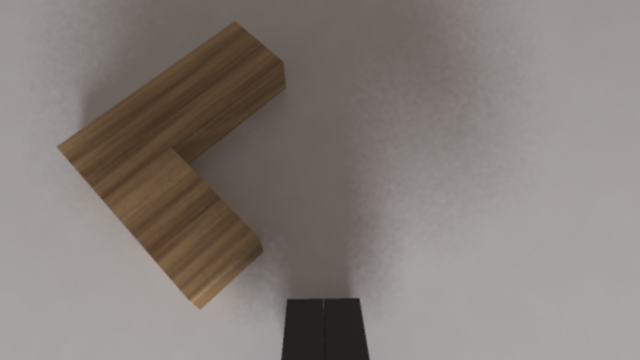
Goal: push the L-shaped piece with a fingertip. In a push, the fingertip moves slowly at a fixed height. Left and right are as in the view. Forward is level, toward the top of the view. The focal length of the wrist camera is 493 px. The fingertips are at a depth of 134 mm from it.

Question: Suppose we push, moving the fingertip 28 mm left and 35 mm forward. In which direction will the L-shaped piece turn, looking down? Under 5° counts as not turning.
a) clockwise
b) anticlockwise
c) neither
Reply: c

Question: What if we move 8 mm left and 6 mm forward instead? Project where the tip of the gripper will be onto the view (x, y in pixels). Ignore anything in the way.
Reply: (294, 304)

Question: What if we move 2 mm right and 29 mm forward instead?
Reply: (329, 225)
